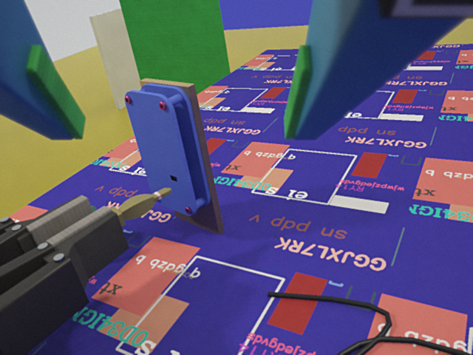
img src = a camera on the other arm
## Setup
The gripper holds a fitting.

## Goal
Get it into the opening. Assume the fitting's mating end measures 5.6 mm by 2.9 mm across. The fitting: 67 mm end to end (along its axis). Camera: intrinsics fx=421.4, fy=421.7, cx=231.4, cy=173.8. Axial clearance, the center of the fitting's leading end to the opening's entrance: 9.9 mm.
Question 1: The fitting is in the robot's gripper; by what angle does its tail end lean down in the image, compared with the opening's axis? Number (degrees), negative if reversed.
-5.7
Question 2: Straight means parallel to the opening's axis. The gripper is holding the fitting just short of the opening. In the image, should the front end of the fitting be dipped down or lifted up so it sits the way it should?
up
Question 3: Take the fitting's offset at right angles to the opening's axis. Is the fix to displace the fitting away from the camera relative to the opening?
Yes
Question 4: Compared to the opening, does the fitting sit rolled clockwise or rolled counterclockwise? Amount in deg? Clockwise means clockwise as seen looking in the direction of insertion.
Unclear from this view: somewhere between 9.0° clockwise and 40.0° counterclockwise. I'd look again from closer, or from another side.
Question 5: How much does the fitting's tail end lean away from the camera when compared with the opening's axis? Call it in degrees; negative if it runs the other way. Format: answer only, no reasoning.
9.5
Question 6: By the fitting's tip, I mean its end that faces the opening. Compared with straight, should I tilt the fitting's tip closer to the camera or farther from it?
Farther from the camera.
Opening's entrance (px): (173, 178)
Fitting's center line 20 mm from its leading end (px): (141, 204)
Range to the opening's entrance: 26.6 cm
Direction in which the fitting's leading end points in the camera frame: [0.78, -0.41, 0.48]
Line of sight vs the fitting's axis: 69.9°
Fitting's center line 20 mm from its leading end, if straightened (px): (144, 206)
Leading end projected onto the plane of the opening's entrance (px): (182, 181)
